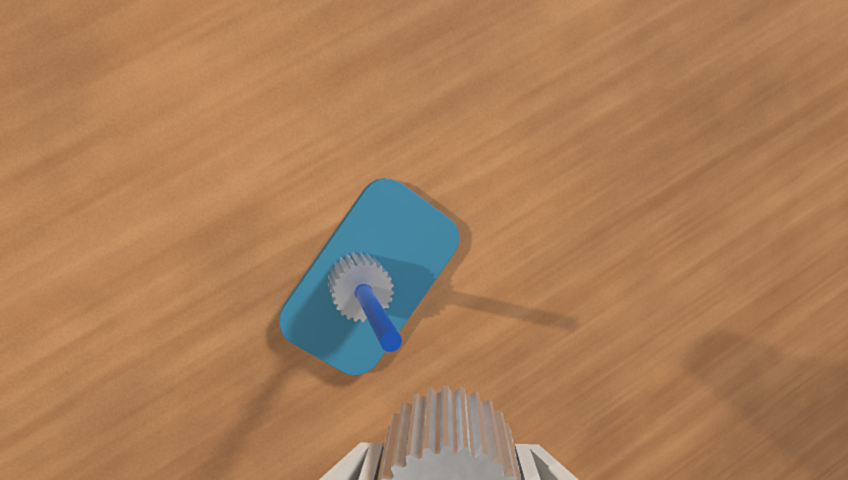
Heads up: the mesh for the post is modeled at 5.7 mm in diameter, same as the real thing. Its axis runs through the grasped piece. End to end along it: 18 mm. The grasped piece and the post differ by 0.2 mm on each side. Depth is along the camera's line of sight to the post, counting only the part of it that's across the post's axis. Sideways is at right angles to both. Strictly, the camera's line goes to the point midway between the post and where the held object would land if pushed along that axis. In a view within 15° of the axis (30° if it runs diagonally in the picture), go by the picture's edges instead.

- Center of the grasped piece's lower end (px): (448, 444)
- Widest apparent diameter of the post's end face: 22 px
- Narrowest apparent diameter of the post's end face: 20 px
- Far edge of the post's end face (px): (396, 350)
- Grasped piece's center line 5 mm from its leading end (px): (449, 462)
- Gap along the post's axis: 0.049 m
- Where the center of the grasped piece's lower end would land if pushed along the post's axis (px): (391, 341)
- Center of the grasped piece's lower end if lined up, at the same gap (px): (448, 444)
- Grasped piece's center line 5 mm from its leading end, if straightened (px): (458, 461)

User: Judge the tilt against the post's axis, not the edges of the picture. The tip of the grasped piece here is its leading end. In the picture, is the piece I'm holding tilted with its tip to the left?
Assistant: No
